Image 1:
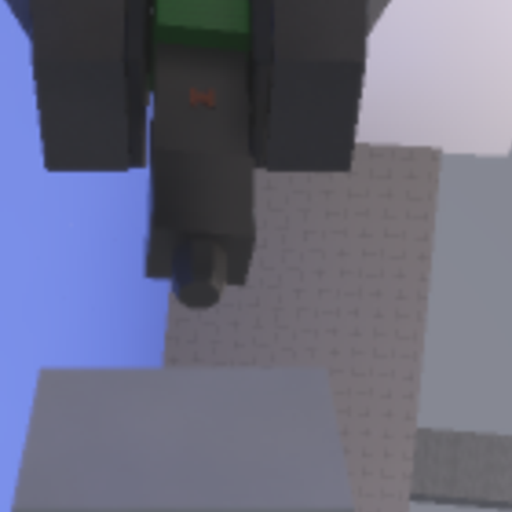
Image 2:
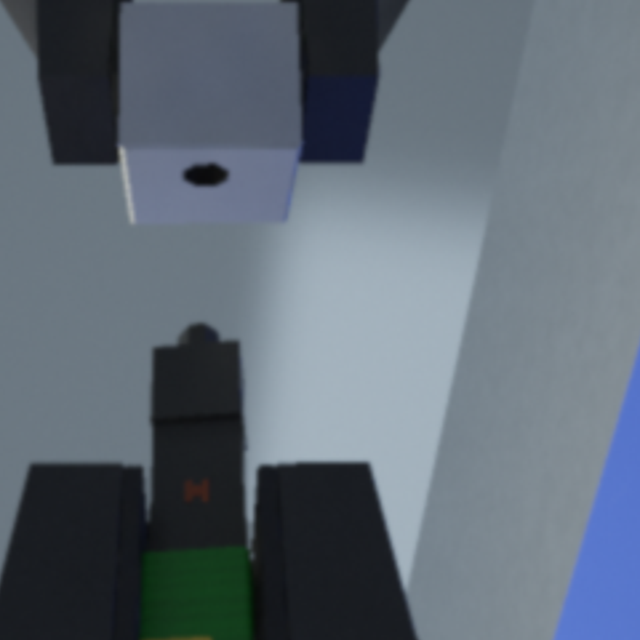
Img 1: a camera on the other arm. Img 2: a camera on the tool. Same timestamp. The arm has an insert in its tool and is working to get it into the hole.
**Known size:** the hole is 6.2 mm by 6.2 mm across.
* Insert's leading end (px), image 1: (199, 295)
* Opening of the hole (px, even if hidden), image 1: (189, 437)
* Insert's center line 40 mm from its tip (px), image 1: (198, 35)
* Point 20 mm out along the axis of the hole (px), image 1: (188, 334)
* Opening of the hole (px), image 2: (205, 175)
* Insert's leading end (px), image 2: (199, 334)
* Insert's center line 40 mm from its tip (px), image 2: (200, 617)
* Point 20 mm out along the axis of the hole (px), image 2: (207, 313)
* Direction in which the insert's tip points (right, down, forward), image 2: [-0.01, -0.79, 0.61]
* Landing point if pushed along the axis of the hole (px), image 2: (197, 166)
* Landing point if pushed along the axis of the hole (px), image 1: (202, 412)
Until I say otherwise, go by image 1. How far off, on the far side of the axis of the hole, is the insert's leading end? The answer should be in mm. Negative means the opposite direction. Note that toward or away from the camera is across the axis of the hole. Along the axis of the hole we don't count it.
-2.4
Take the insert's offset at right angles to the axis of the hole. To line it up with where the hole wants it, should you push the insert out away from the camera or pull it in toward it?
Push out
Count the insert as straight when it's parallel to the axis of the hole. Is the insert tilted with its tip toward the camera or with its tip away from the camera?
It's tilted 24° with its tip away from the camera.
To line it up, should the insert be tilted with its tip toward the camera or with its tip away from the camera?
Tilt it 24° with its tip toward the camera.
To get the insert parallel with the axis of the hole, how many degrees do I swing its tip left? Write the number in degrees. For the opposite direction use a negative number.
-1
